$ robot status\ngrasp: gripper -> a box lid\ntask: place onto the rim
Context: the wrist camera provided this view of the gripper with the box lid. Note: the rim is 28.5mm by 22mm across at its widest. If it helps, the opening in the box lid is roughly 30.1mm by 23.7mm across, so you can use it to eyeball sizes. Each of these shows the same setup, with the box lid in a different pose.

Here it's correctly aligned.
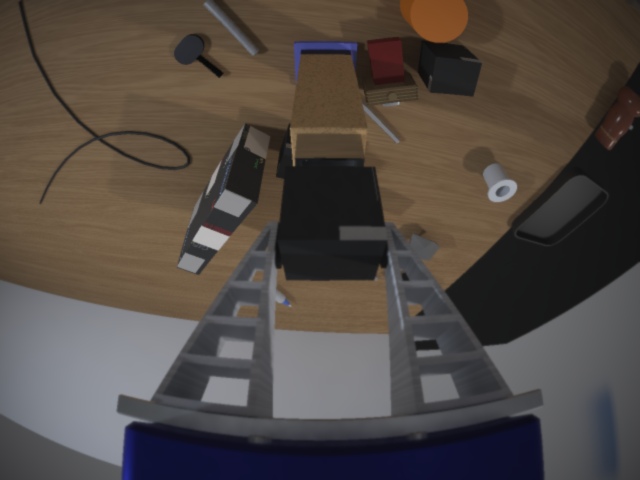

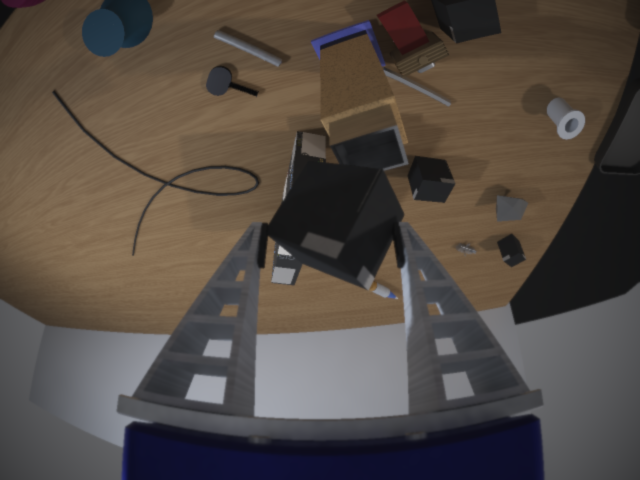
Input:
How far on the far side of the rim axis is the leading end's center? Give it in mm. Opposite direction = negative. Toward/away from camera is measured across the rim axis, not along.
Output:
2.8

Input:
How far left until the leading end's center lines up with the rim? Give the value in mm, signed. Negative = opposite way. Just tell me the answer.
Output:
-7.4

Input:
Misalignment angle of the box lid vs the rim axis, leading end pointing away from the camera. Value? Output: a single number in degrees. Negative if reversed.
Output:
-11.7

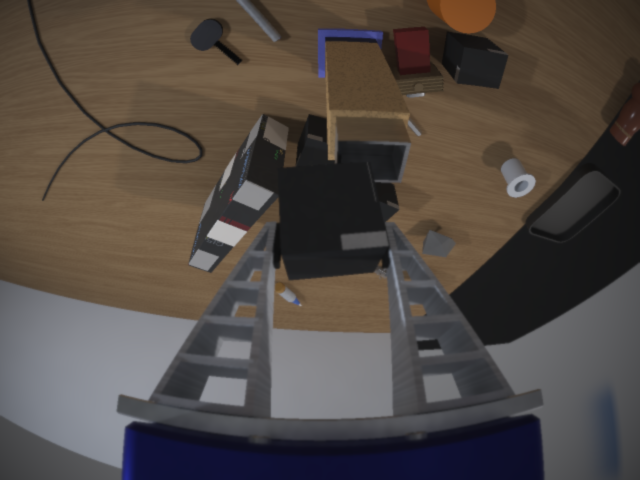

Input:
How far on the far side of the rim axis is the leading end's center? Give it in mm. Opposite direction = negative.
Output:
4.7

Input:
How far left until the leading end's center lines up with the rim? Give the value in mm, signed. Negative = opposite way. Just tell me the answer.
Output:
-20.2

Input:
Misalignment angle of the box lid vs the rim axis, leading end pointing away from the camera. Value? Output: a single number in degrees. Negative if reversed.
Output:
-10.9

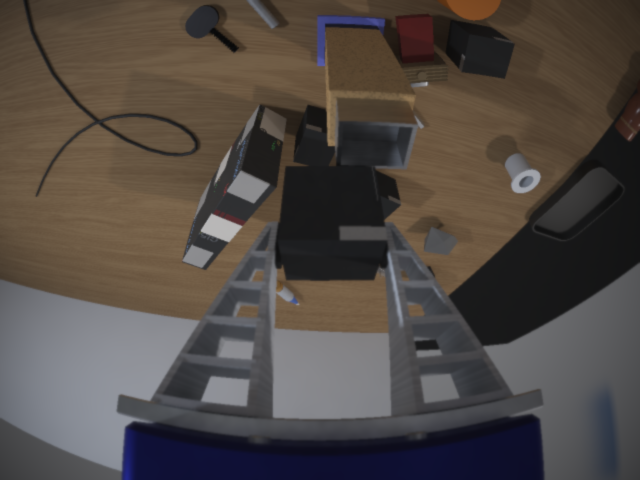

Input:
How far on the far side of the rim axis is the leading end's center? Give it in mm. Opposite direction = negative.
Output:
18.8

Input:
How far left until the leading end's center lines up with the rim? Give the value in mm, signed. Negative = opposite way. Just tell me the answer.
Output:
-19.7

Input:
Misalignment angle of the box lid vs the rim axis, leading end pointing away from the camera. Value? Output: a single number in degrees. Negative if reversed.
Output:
0.0
